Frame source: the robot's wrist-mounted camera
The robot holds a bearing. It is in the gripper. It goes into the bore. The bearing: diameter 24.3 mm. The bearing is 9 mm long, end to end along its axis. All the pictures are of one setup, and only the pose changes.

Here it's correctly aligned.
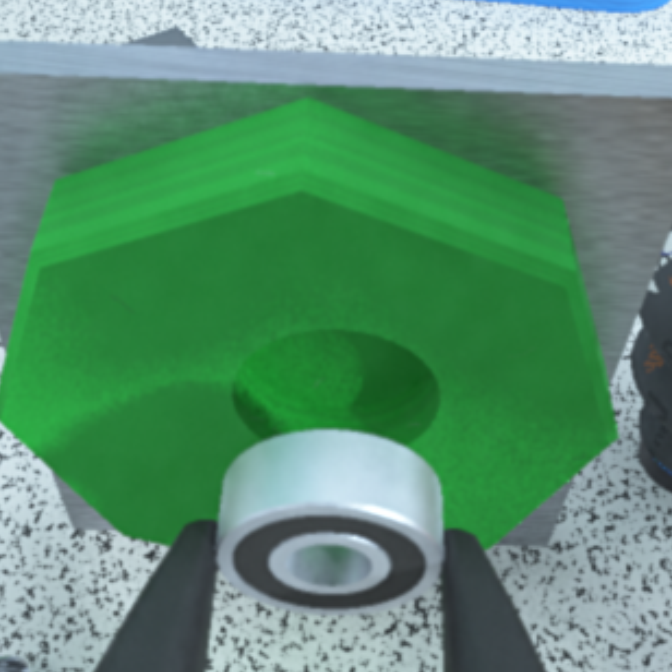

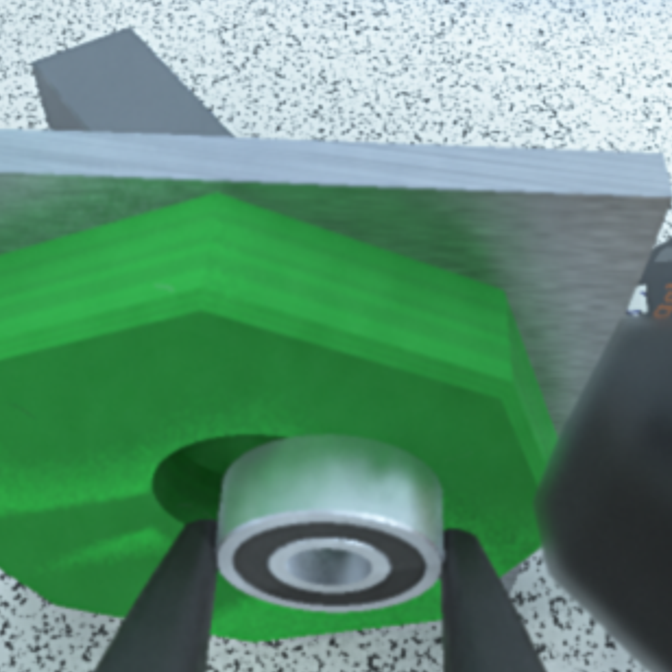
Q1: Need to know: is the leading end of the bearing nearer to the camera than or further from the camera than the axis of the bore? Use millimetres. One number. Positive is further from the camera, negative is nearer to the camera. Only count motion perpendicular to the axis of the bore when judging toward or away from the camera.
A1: -1.5
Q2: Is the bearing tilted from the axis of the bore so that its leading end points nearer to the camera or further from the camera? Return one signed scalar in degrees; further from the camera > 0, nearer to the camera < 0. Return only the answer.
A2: 0
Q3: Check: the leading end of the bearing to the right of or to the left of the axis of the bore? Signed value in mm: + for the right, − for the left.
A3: 7.6
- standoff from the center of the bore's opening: 0.2 mm

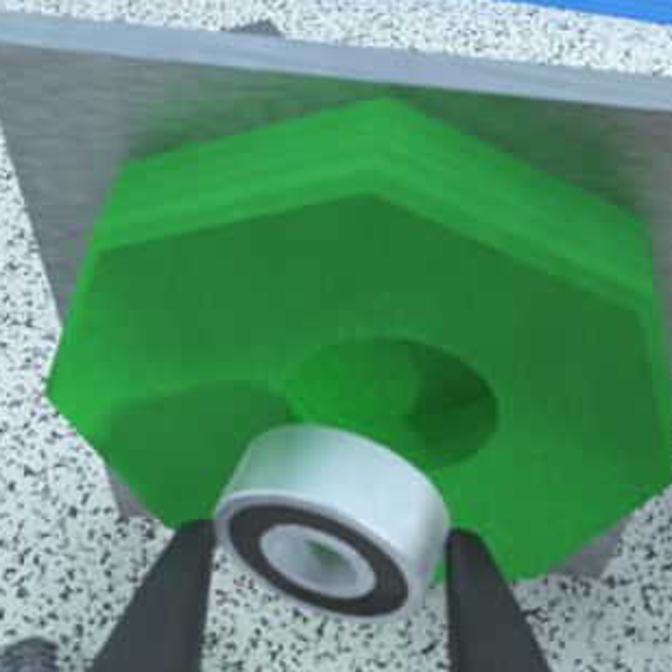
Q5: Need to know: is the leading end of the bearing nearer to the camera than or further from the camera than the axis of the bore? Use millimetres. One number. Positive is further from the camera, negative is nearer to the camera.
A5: 2.5
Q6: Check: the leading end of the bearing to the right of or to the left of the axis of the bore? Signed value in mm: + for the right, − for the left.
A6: -3.5
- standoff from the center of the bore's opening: 11.1 mm

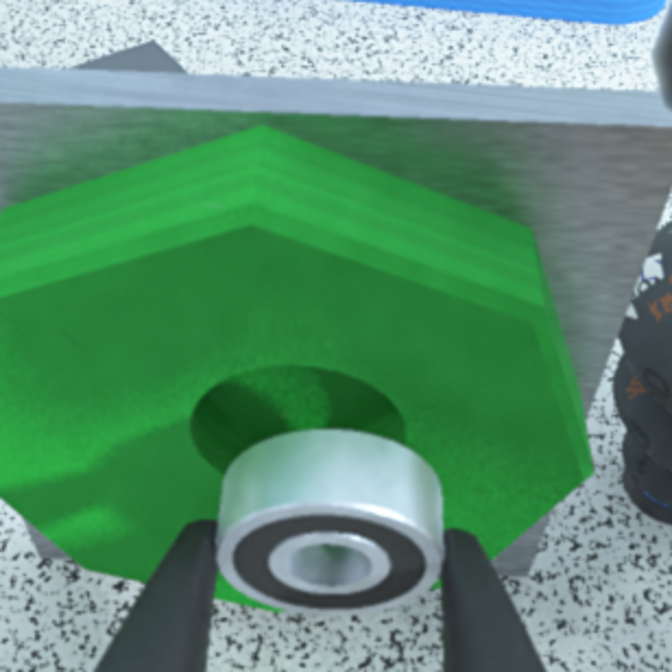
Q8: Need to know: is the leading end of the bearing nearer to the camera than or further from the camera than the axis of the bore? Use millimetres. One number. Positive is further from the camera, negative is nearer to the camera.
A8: 0.8
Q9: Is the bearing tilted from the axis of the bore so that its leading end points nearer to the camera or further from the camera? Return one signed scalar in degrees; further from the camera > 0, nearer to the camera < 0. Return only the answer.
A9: 0
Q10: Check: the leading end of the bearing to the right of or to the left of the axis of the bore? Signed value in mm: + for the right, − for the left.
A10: 4.2
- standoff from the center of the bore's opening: 7.3 mm

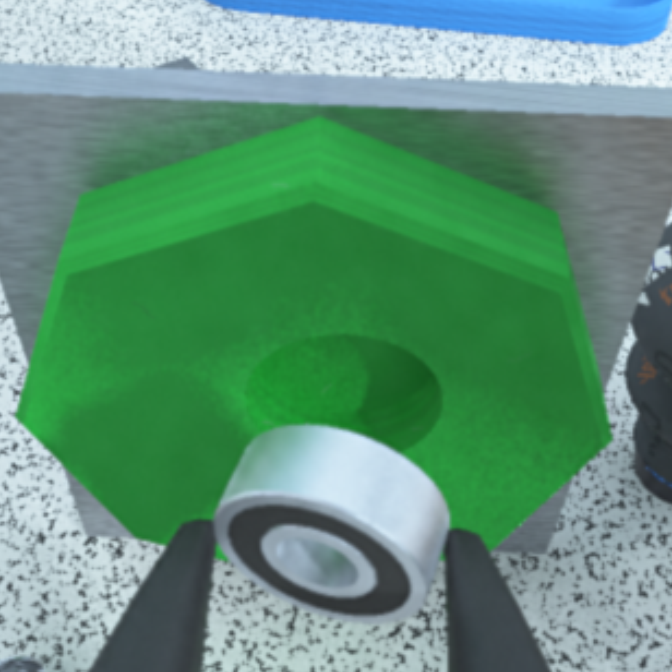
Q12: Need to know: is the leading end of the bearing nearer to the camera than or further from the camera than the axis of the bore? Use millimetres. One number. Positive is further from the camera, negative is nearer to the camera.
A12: -4.3
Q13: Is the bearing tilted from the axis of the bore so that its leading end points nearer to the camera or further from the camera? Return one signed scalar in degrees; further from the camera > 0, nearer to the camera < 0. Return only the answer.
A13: -1
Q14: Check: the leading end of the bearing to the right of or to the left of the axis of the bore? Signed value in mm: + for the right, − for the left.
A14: 0.4
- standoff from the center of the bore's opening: 17.2 mm

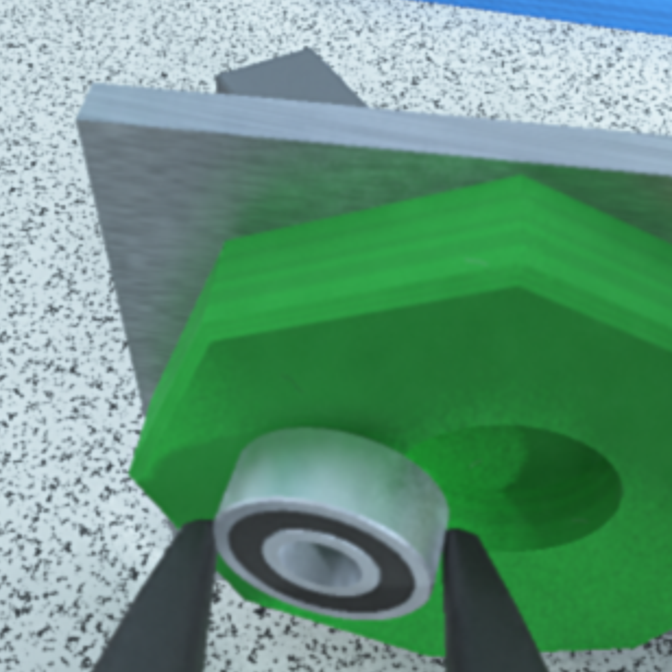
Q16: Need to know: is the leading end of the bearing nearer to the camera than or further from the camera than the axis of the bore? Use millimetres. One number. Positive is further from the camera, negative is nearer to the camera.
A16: 0.7
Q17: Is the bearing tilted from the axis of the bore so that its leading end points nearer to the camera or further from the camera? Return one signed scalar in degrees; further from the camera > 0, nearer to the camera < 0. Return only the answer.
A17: 0
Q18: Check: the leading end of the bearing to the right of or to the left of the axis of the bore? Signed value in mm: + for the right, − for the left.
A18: -17.9
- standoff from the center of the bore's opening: 1.7 mm

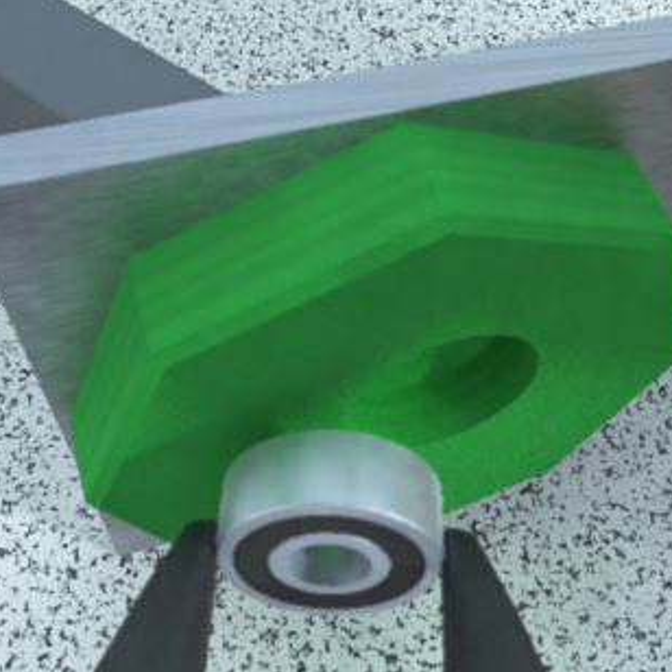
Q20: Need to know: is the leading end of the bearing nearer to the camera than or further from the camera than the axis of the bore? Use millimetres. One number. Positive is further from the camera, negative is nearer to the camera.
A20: -5.2
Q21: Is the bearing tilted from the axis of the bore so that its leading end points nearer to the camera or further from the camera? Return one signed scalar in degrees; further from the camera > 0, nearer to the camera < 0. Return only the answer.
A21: 14
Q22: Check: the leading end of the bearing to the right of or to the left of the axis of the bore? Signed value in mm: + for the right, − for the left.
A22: -15.8
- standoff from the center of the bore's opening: 9.2 mm

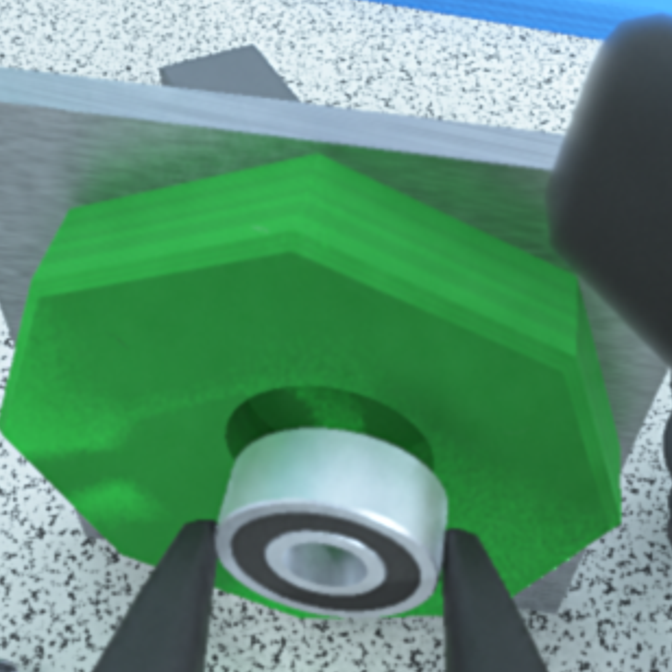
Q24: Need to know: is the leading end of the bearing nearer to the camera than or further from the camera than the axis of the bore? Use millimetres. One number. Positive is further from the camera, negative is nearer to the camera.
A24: -2.7
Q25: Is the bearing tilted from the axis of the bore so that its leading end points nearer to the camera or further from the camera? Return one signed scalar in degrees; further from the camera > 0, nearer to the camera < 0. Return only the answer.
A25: 0
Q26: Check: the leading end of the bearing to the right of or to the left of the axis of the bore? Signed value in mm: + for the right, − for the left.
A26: 2.1
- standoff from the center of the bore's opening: 7.1 mm
